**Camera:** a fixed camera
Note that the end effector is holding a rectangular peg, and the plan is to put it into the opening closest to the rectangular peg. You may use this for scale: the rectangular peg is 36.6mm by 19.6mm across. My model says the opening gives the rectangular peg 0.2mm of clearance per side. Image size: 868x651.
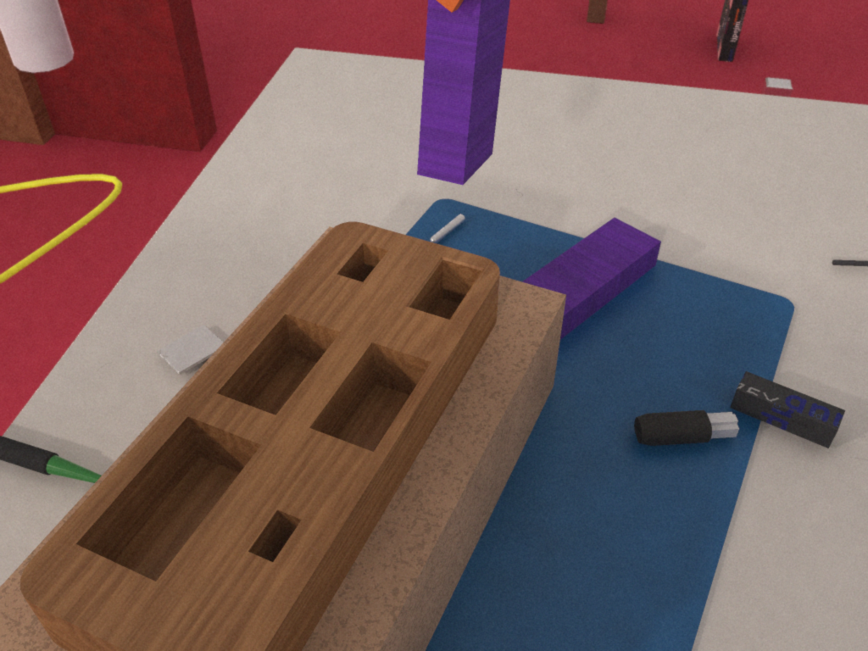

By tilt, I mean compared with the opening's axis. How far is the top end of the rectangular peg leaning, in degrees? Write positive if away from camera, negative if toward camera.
+9.9°
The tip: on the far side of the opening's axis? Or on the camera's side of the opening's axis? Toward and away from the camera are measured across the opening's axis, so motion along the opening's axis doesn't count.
Far side
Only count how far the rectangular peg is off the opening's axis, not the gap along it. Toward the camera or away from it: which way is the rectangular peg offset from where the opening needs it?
Away
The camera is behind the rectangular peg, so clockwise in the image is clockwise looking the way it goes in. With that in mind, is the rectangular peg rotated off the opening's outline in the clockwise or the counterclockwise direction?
It's rotated off in the counterclockwise direction.
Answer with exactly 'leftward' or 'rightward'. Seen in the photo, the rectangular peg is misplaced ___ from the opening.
rightward
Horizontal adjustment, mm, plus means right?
-3.4 mm
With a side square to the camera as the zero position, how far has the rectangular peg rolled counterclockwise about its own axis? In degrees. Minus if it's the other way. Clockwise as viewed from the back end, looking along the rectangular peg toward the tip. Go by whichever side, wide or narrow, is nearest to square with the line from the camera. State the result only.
-18.4
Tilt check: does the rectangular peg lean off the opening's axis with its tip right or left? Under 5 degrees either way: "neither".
neither
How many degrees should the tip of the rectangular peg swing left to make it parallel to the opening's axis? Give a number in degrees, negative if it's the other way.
-3.9
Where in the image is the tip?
x=455, y=164
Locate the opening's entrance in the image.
x=446, y=286
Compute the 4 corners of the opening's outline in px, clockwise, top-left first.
x=443, y=258, x=481, y=269, x=449, y=318, x=408, y=305
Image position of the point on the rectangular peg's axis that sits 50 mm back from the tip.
x=467, y=41
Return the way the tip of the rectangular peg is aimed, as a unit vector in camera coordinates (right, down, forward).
[-0.07, 0.83, 0.55]
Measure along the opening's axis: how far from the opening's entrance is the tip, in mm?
61.3 mm
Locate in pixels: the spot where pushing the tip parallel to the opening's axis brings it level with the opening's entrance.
x=453, y=277
